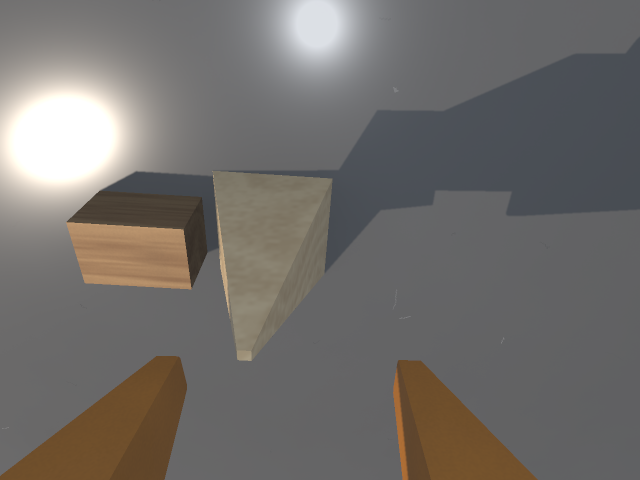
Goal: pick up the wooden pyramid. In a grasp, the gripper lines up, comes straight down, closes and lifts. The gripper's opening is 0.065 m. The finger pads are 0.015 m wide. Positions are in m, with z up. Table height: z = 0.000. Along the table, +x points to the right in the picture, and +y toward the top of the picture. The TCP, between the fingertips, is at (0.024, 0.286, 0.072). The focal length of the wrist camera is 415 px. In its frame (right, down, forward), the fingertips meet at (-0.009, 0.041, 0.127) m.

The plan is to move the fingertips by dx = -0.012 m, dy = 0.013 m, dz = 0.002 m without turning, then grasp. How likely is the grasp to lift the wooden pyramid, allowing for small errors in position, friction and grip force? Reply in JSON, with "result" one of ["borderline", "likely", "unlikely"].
{"result": "borderline"}

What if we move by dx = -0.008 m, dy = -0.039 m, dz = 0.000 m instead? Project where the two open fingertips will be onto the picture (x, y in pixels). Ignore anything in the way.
(179, 444) and (360, 448)

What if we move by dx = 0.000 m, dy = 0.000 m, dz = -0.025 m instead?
(203, 316) and (385, 319)
